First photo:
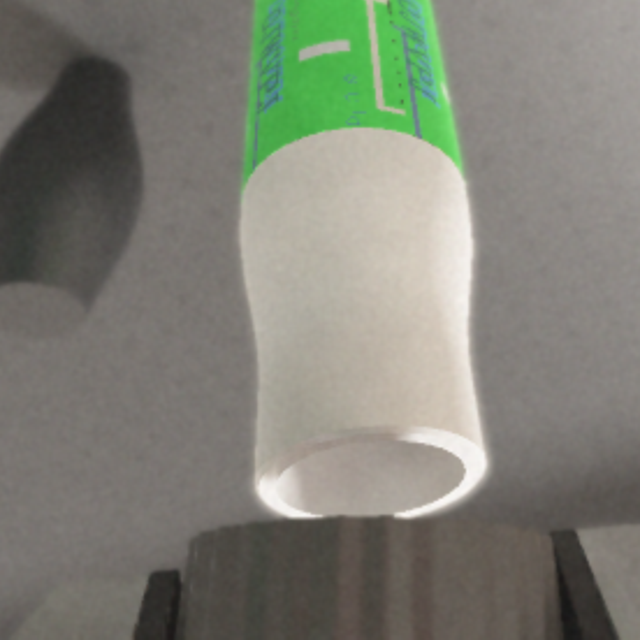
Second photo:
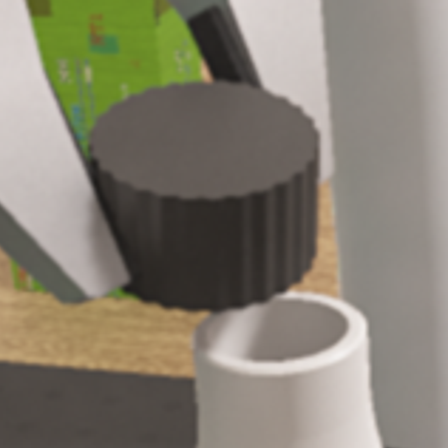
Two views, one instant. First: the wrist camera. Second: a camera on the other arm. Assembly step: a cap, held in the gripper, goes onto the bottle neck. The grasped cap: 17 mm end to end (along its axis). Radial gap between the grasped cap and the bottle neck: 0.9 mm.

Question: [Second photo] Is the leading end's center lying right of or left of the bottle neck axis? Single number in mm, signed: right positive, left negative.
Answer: -8.3

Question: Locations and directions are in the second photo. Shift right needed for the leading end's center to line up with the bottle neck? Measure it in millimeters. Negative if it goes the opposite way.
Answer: 8.3

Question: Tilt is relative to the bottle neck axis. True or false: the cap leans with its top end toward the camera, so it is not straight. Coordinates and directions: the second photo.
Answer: True

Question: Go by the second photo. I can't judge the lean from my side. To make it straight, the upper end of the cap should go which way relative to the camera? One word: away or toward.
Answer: away

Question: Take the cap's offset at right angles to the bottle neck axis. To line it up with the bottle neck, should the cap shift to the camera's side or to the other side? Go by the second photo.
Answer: the camera's side

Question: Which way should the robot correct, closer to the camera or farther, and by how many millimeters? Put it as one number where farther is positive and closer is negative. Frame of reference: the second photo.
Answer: -7.5 mm

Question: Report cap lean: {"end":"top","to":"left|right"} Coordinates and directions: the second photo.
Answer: {"end":"top","to":"right"}
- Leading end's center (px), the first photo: (372, 546)
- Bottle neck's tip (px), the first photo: (371, 482)
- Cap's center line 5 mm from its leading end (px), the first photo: (370, 619)
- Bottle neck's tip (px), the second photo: (278, 329)
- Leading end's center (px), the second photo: (207, 247)
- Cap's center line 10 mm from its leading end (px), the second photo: (206, 184)
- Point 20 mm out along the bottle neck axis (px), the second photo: (267, 188)
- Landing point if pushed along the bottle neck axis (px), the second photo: (213, 310)
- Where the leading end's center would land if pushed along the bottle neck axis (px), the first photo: (365, 433)
